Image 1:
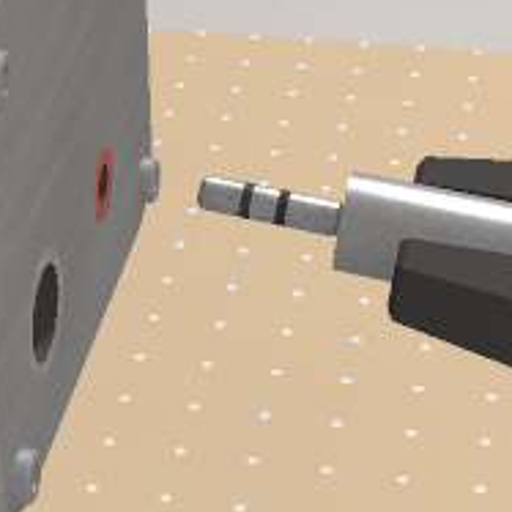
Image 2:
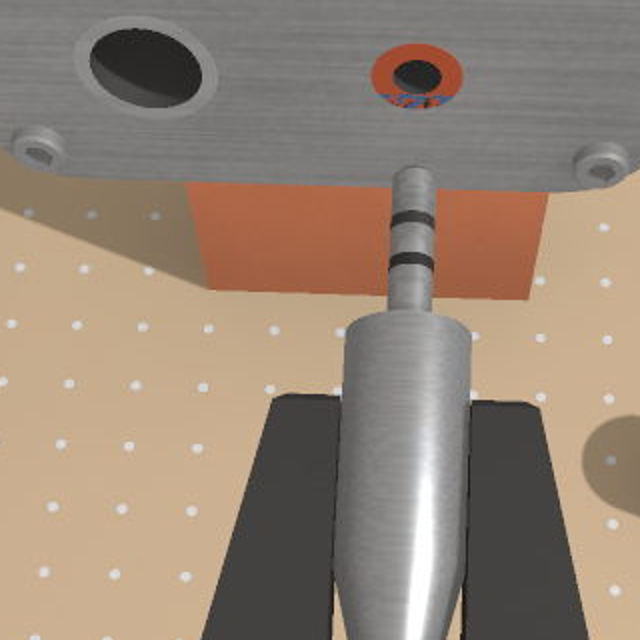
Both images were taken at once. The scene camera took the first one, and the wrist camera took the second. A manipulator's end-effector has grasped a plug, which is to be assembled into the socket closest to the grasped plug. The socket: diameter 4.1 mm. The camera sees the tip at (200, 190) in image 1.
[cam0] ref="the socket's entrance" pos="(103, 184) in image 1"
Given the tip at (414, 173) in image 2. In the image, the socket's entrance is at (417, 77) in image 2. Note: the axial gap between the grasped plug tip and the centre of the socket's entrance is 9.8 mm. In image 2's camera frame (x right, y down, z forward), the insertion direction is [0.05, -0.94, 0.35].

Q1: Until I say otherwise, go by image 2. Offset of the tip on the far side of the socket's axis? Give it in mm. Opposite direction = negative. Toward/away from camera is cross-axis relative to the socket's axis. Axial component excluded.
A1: -0.2
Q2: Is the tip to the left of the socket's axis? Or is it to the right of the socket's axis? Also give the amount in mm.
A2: 0.1 mm right
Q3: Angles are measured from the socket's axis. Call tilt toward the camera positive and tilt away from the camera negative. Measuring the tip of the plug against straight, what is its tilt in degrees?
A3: +7°
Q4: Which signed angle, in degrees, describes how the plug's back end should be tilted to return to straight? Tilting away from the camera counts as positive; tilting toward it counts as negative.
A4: -7°
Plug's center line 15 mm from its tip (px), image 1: (352, 222)
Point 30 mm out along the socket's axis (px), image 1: (409, 213)
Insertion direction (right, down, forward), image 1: [-0.95, -0.08, 0.31]
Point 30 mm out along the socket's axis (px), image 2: (404, 400)
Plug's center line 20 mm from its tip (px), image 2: (405, 410)
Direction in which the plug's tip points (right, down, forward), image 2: [0.05, -0.97, 0.22]
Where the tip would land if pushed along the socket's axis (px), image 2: (418, 75)
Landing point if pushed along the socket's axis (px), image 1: (103, 181)
